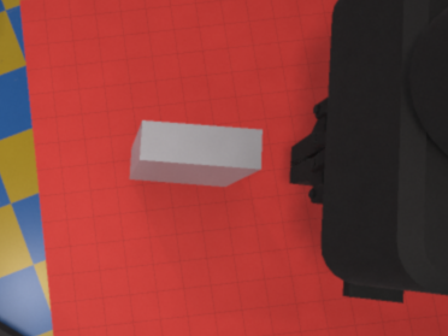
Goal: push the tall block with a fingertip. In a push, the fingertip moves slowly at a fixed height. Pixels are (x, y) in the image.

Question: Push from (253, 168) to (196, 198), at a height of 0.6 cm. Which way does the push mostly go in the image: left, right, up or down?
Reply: left

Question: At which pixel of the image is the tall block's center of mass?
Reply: (188, 157)

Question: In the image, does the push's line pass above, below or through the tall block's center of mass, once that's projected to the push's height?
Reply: Below it

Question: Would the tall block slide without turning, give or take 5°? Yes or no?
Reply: No
